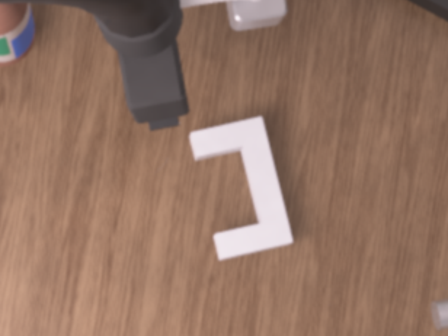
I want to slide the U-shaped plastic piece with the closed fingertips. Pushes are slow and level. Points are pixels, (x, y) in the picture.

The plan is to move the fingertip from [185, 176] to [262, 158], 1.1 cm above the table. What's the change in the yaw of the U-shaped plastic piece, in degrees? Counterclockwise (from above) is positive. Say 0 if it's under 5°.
-16
